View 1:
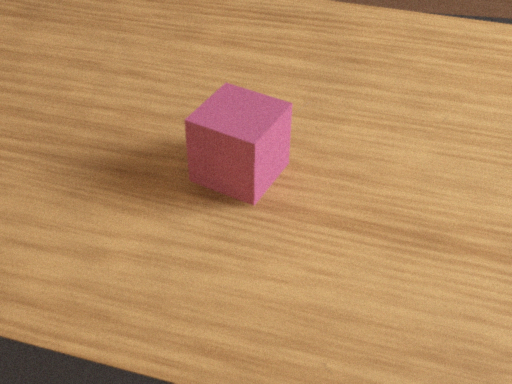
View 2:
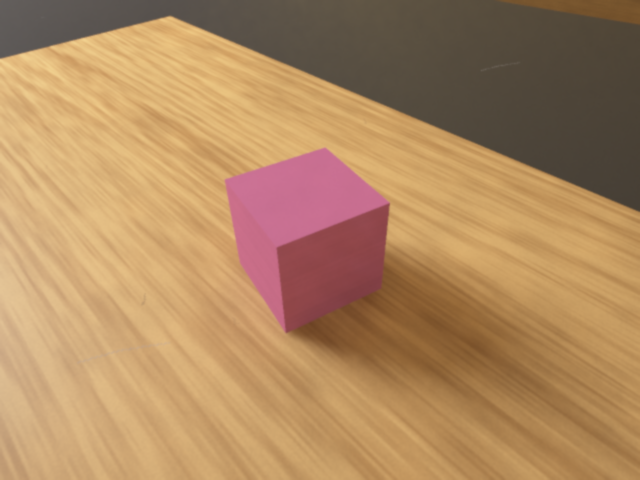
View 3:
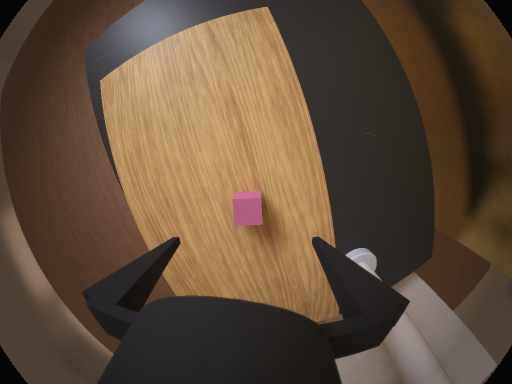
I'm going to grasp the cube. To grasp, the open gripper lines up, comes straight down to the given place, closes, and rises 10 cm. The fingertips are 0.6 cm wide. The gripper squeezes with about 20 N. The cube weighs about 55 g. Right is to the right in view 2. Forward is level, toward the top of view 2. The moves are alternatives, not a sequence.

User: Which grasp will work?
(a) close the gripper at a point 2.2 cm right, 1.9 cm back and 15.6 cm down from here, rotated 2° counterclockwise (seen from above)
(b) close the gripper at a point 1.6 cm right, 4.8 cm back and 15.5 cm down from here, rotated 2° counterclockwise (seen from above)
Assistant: (a)

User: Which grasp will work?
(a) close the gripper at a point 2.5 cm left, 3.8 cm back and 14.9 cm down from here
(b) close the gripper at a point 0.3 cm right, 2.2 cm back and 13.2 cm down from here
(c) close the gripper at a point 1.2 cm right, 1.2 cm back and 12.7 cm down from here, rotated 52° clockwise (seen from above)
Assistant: (b)
